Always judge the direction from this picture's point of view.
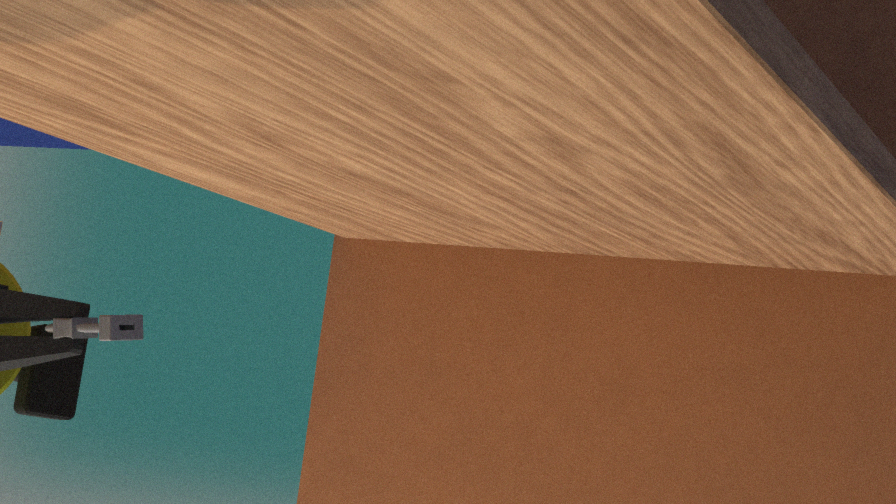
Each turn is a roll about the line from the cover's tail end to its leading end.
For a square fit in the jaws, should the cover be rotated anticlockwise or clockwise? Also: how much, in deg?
11 degrees clockwise
